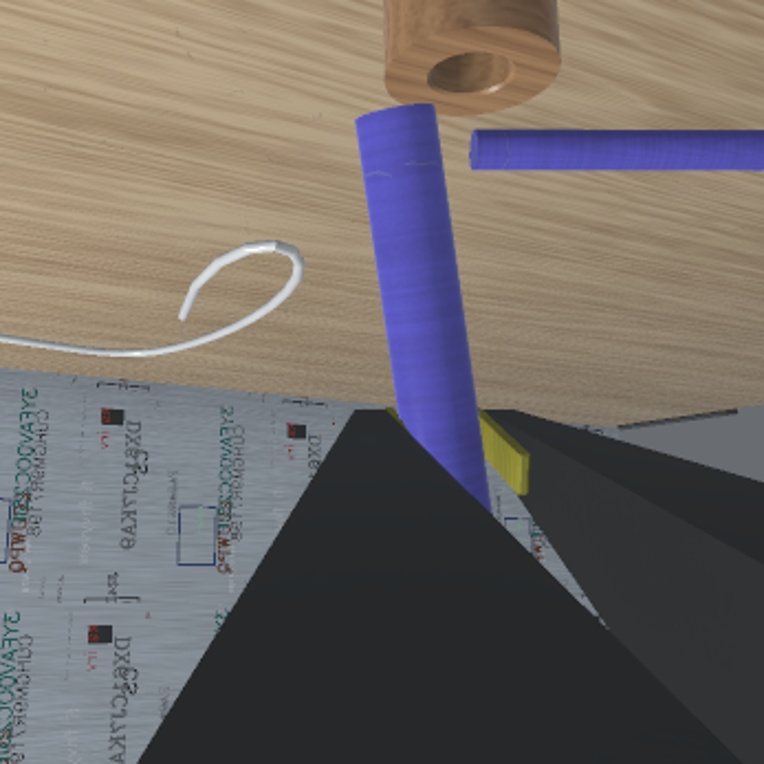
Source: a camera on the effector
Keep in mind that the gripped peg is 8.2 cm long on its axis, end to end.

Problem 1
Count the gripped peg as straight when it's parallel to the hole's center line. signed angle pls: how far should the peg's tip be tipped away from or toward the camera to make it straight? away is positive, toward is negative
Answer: +19°
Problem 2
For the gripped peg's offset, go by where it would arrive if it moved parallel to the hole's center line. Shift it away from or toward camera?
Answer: Away
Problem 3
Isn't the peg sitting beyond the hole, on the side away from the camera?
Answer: No
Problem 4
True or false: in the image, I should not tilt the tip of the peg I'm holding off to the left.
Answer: True
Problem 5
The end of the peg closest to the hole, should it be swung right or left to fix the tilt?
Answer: It should be swung right.
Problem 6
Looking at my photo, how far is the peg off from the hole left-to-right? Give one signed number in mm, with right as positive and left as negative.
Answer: -11.1 mm
